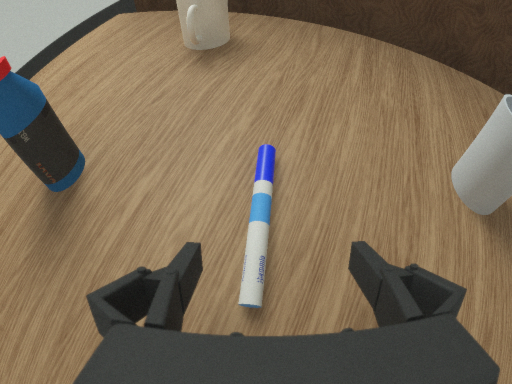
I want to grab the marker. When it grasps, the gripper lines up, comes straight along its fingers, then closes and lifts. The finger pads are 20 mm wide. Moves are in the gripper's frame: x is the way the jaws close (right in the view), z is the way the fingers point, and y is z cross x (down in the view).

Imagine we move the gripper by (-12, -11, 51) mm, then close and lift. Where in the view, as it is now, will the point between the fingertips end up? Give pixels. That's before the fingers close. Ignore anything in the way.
(258, 216)

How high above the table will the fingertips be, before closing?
13 mm

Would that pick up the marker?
Yes.
